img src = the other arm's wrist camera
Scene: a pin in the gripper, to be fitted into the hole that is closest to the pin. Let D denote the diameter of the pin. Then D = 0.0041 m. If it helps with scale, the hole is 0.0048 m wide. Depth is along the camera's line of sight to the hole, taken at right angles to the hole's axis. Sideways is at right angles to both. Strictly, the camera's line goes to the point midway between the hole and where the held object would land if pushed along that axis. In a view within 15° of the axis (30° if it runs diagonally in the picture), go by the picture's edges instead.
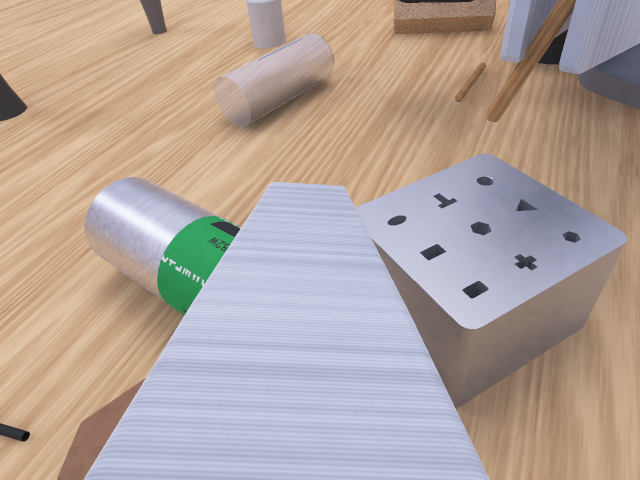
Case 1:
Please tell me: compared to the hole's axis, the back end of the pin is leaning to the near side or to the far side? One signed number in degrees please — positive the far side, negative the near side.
-7
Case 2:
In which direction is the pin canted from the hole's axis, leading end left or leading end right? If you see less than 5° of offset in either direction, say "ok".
Left
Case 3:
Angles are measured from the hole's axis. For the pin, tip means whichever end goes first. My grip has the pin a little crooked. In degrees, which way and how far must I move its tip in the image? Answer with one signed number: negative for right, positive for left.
-20°
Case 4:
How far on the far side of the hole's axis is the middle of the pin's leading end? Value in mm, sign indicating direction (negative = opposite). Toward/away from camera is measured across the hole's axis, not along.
3.3
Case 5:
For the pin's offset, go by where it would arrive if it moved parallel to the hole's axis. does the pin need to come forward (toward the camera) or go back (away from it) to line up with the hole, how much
forward, 3.3 mm
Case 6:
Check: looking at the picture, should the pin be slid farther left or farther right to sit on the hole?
Farther right
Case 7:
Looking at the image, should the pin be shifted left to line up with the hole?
No
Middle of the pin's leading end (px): [491, 118]
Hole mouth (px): [485, 180]
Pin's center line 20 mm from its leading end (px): [531, 57]
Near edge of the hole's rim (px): [484, 184]
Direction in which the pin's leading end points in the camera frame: [-0.21, 0.56, 0.81]
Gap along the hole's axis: 18.8 mm
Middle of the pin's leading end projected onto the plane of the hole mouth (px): [480, 173]
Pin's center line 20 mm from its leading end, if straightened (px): [504, 47]
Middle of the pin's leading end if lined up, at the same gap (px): [496, 124]
